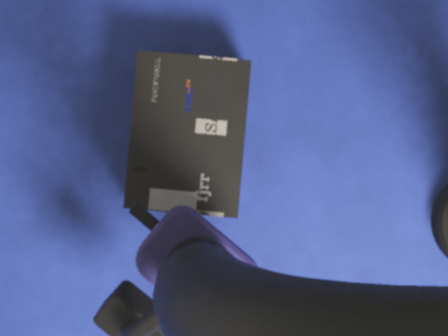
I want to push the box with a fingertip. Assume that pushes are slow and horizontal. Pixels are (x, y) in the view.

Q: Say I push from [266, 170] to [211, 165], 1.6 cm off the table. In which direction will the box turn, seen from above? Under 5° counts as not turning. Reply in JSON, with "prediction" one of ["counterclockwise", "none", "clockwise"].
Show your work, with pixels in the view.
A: In the view, it goes mostly left.
The center of mass is at [187, 134].
The push's line passes below the center of mass.
Pushing left, below the center of mass, turns it clockwise.
Answer: {"prediction": "clockwise"}
